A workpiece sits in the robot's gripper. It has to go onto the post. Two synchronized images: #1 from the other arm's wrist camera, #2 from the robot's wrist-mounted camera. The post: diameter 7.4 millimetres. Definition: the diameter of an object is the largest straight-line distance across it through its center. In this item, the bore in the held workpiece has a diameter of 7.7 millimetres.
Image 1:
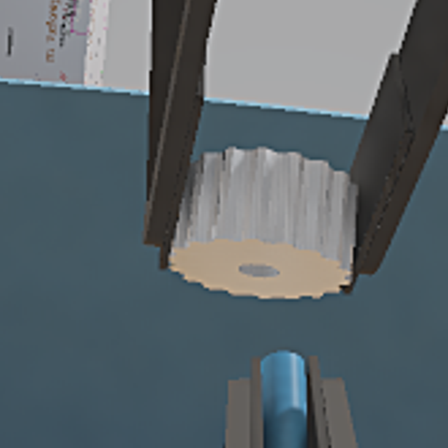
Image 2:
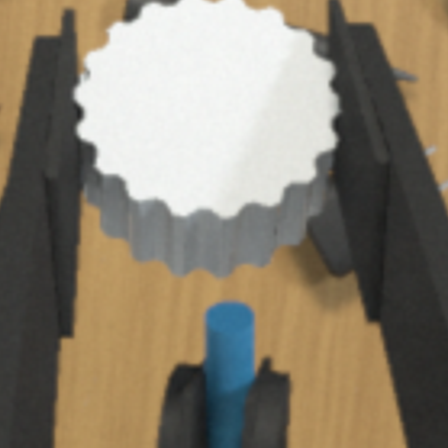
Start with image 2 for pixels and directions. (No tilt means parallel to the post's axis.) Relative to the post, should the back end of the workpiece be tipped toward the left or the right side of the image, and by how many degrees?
Toward the left side, 2.5 degrees
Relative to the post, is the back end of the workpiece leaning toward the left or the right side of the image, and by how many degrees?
Toward the right side, 2.5 degrees
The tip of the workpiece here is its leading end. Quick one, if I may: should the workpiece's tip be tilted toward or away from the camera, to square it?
Toward
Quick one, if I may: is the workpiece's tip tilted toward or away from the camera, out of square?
Away
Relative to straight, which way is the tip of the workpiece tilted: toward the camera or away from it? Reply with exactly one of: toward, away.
away
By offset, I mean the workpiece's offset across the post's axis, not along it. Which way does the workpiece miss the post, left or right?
left
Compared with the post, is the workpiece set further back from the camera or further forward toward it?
Further back
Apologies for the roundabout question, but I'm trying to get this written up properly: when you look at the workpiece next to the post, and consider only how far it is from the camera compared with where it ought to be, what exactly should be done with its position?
Move it closer to the camera
